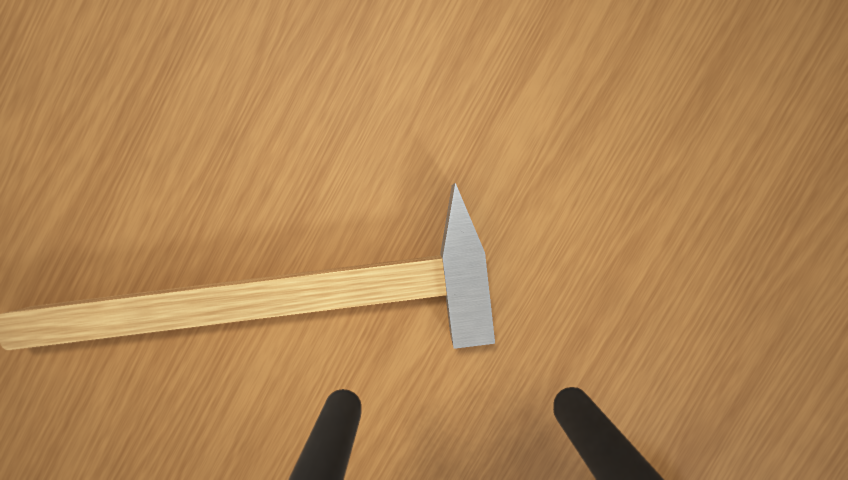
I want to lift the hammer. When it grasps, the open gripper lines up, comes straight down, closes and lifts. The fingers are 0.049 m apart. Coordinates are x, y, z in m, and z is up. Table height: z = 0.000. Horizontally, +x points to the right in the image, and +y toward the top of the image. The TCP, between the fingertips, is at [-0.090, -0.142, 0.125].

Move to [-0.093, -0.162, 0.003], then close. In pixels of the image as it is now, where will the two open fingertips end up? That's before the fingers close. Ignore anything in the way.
[386, 335] and [474, 334]

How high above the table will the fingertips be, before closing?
0.003 m

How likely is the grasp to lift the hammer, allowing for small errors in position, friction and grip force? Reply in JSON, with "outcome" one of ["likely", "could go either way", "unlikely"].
{"outcome": "unlikely"}
